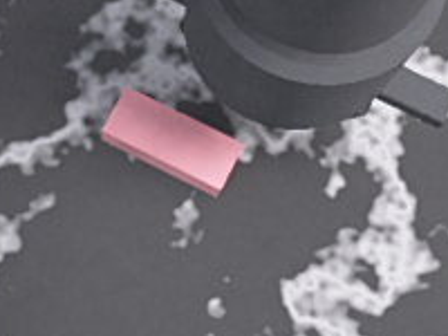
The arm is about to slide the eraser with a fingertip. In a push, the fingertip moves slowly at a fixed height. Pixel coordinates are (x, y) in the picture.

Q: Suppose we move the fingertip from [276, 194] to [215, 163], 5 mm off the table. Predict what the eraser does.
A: It slides along with almost no turn.
